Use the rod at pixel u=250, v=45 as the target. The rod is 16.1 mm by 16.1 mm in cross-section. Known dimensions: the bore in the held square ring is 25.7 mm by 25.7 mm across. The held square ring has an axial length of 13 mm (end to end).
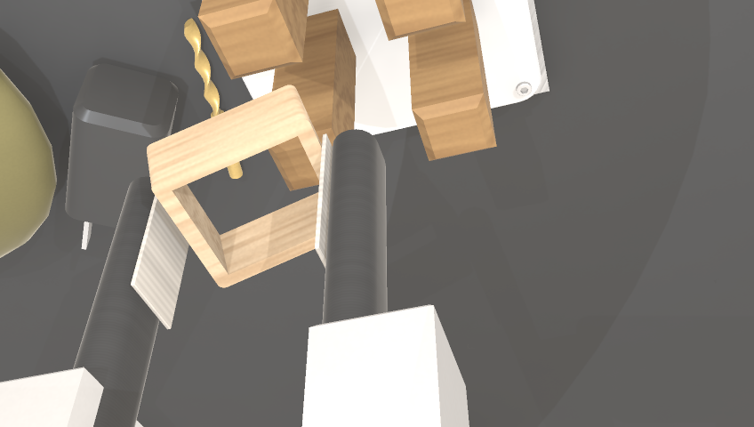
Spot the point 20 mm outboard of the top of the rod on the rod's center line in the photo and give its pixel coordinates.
(239, 108)
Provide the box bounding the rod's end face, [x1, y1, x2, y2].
[210, 13, 289, 75]
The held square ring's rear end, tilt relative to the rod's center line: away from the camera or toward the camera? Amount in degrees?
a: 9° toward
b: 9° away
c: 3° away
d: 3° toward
a
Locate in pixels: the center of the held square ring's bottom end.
(250, 171)
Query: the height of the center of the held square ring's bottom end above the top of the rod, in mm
13.3
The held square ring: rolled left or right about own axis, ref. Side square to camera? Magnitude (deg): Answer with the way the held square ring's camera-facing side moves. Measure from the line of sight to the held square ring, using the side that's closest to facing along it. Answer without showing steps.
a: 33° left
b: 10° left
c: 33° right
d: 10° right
b
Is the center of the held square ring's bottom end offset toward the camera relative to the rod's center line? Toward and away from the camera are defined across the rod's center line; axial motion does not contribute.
No
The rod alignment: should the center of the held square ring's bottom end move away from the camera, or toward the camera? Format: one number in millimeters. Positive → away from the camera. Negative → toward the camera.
-21.7
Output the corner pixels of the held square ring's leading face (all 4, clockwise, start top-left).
(143, 146), (292, 81), (343, 192), (212, 249)
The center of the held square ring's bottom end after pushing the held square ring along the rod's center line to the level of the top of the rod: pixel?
(256, 129)
